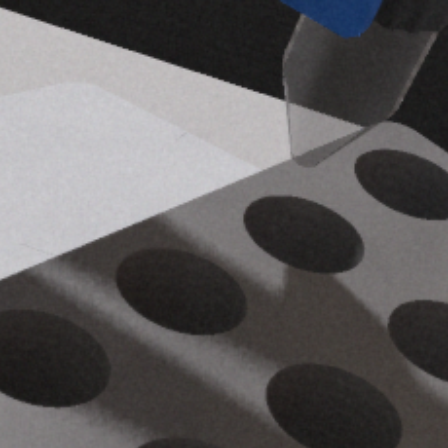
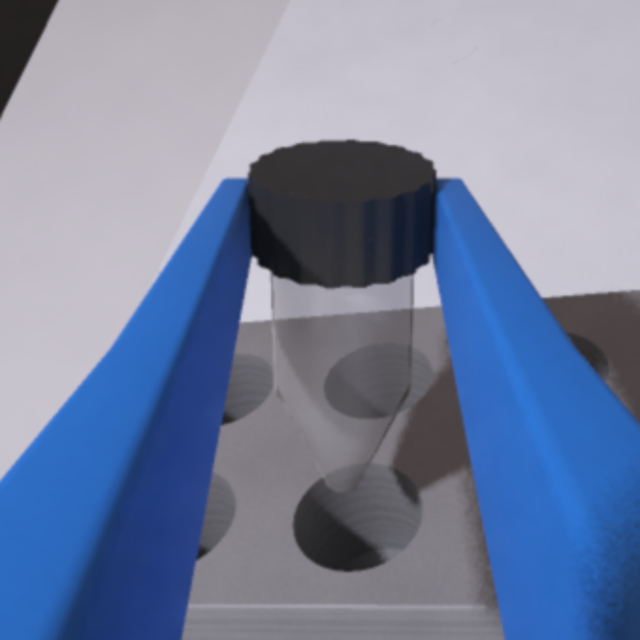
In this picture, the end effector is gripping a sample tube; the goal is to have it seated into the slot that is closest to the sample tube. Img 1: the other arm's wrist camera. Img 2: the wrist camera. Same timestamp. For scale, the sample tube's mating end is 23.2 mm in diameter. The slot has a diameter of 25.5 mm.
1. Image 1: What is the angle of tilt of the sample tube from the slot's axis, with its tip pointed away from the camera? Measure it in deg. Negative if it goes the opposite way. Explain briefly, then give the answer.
If it were straight, the sample tube would be seen about 61° from end-on
It's seen about 47° from end-on
Its back end leans 61 - 47 = 14° toward the camera, so its tip points away from the camera
Final answer: 14
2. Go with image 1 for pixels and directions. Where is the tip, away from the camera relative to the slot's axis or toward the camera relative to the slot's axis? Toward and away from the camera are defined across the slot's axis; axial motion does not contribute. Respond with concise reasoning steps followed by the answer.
Image 1: tip at (304, 156), slot at (304, 233)
Image 2: tip at (342, 481), slot at (357, 514)
Let g be the gap along the axis, d the offset away from image 1's camera, and s the offset to the right in image 1
s ≈ -5.6 mm
In image 1 it looks 13.6 mm out along the axis: 0.85 g + 0.52 d + 0.01 s = 13.6
In image 2 it looks -0.8 mm across the axis (right is positive): -0.99 d - 0.12 s = -0.8
Solving: g = 15.2 mm, d = 1.5 mm
Final answer: Away
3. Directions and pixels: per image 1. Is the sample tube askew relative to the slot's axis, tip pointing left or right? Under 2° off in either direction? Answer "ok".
Left
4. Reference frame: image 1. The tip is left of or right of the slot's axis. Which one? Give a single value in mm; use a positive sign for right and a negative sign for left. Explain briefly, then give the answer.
Tip at (304, 156), slot at (304, 233)
Gap along the axis ≈ 15.1 mm
Pushed straight in, it lands at (279, 219)
Its miss has a component of 27.9 px left
Scale that way ≈ 4.99 px/mm
Offset = 27.9 / 4.99 = 5.6 mm
Final answer: -5.6
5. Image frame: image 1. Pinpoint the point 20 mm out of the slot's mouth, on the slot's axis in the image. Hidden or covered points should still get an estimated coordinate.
(339, 148)
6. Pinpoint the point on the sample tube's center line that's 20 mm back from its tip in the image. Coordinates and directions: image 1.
(340, 81)
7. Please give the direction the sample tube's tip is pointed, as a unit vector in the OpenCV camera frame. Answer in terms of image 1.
[-0.20, 0.47, 0.86]
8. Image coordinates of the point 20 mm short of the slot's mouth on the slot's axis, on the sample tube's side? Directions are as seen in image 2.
(334, 438)
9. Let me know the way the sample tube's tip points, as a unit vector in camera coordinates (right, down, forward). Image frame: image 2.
[0.01, 0.94, 0.35]
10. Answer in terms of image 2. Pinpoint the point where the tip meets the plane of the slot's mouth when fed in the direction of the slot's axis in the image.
(359, 538)
